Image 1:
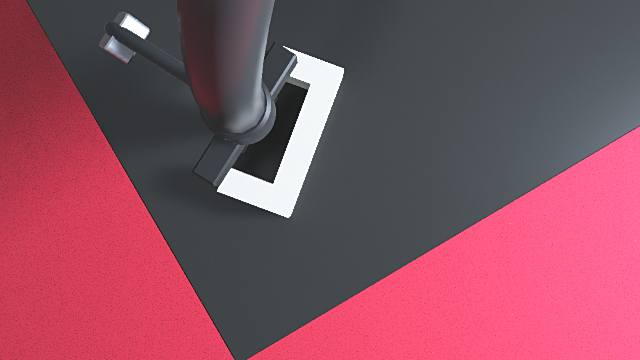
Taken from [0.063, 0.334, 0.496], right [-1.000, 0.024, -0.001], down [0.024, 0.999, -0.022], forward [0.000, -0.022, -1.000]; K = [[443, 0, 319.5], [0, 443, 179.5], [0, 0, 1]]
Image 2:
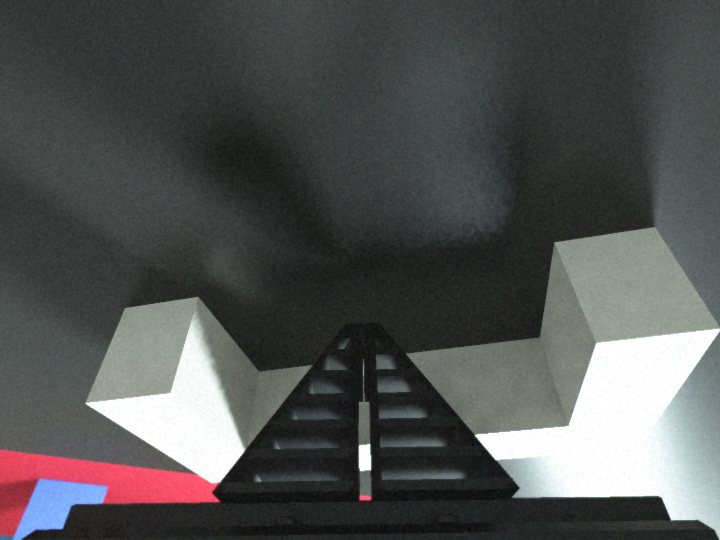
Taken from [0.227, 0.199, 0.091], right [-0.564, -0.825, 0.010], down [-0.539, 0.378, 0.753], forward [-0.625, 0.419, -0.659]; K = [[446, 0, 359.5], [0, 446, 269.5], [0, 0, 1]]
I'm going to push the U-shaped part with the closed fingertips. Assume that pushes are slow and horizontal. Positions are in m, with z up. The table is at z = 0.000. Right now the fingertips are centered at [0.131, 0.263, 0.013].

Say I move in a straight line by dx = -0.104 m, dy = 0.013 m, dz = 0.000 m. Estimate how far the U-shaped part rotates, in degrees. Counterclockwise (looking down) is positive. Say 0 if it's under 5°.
-12

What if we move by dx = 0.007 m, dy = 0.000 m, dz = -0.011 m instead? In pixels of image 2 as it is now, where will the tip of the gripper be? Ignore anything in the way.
[350, 287]
